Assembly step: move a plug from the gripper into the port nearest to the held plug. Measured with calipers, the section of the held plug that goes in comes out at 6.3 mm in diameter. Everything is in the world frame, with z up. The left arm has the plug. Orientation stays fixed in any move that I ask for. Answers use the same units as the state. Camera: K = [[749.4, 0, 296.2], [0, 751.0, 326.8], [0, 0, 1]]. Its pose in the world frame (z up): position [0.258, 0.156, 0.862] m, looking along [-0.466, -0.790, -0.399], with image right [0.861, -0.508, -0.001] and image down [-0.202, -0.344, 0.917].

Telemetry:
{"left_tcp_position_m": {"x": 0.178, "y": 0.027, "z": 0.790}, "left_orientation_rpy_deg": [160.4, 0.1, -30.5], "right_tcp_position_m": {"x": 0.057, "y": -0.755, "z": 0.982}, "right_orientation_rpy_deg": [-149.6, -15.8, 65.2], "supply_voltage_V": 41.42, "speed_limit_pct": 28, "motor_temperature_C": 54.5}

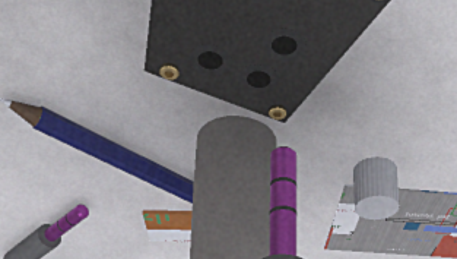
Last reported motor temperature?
54.5 C

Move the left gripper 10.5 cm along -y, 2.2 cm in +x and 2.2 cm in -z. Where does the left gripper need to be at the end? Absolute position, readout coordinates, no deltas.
{"x": 0.200, "y": -0.078, "z": 0.768}

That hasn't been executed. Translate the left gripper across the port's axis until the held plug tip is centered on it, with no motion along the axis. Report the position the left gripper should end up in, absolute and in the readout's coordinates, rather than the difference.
{"x": 0.177, "y": 0.025, "z": 0.790}
